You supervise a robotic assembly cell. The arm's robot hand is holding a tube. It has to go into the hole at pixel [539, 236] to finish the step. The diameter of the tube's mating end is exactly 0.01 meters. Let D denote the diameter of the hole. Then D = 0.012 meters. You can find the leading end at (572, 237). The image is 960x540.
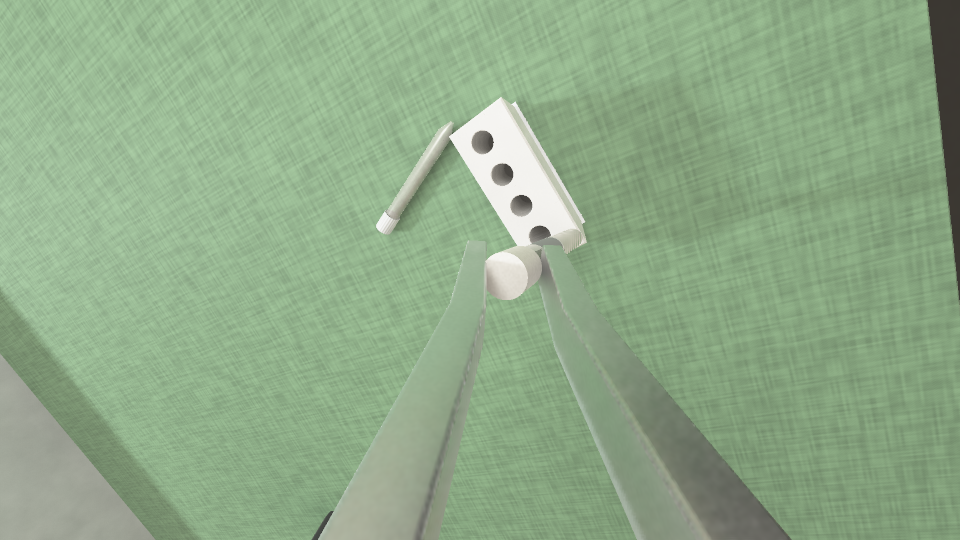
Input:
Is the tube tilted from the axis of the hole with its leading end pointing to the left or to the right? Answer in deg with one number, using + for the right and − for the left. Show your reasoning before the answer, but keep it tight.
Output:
Leading end at (572, 237)
50 mm back along its center line: (551, 249)
If it were straight, that would be at (577, 272)
The difference has a component of 26.5 px to the left
At about 2.69 px/mm, that's 26.5 / 2.69 = 9.9 mm
Its tail end leans asin(9.9 / 50) = 11° that way, so its leading end points to the right
Answer: 11

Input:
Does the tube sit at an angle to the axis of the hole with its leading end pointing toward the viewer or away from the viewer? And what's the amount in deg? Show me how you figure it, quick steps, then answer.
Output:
Leading end at (572, 237)
50 mm back along its center line: (551, 249)
If it were straight, that would be at (577, 272)
The difference has a component of 20.5 px toward the viewer
At about 2.45 px/mm, that's 20.5 / 2.45 = 8.4 mm
Its tail end leans asin(8.4 / 50) = 10° that way, so its leading end points away from the viewer
Answer: away, 10°

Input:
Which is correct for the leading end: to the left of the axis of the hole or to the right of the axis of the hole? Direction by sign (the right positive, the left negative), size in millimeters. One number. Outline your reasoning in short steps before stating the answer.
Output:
Leading end at (572, 237), hole at (539, 236)
Gap along the axis ≈ 7.5 mm
Pushed straight in, it lands at (572, 234)
Its miss has a component of 32.2 px to the right
Scale that way ≈ 1.88 px/mm
Offset = 32.2 / 1.88 = 17.1 mm
Answer: 17.1

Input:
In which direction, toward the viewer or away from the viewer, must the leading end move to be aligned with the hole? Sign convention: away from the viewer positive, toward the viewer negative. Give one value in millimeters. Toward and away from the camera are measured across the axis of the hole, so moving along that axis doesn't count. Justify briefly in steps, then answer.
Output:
Leading end at (572, 237), hole at (539, 236)
Gap along the axis ≈ 7.5 mm
Pushed straight in, it lands at (572, 234)
Its miss has a component of 3.0 px toward the viewer
Scale that way ≈ 1.77 px/mm
Offset = 3.0 / 1.77 = 1.7 mm
Answer: 1.7
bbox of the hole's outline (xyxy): [529, 225, 550, 246]
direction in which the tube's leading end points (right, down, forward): [0.42, -0.14, 0.89]
